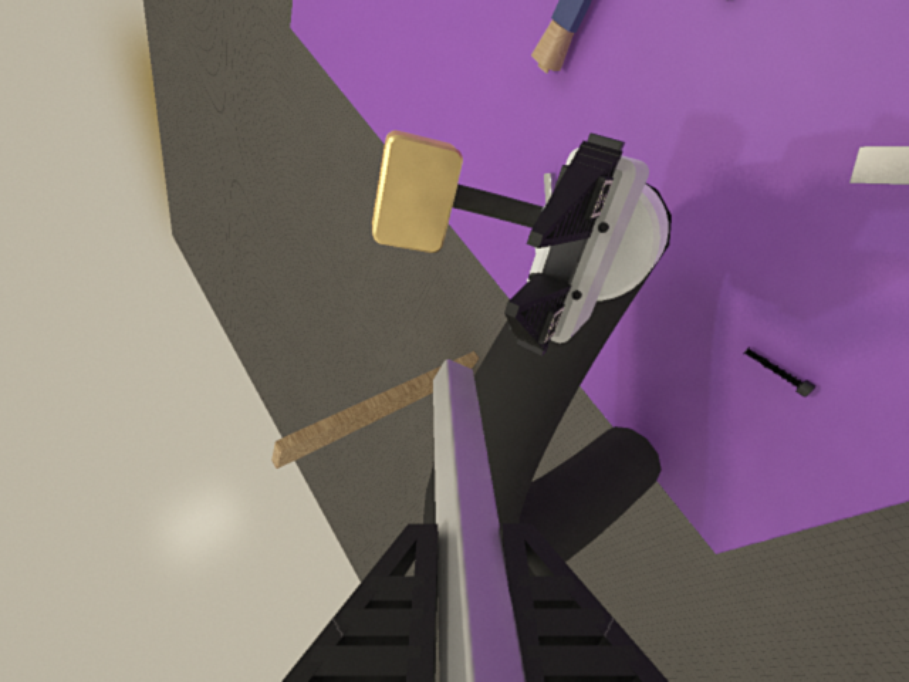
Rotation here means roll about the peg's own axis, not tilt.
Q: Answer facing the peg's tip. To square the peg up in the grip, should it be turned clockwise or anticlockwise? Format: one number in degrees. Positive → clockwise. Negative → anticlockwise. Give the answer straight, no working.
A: 28
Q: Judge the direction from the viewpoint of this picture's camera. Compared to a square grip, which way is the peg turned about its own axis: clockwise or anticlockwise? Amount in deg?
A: clockwise, 28°
